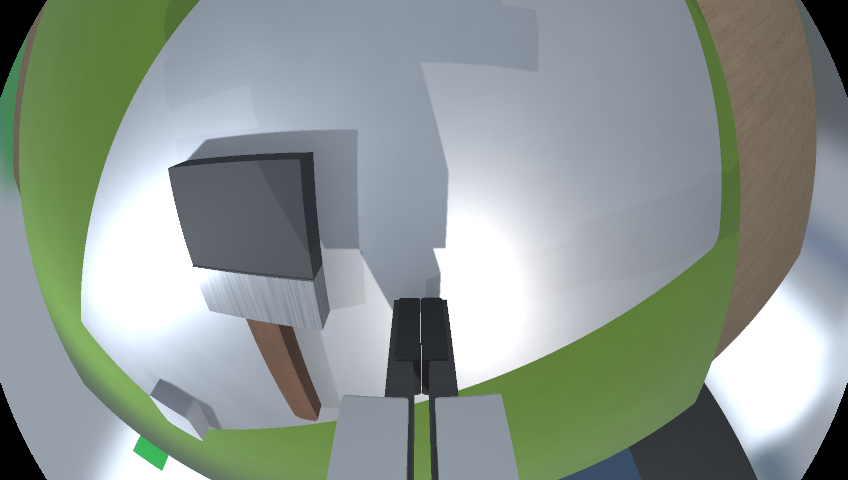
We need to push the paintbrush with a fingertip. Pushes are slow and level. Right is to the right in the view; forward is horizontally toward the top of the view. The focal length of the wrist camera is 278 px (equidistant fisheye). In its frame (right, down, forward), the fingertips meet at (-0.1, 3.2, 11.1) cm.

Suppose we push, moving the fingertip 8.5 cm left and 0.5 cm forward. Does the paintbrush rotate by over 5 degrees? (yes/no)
no
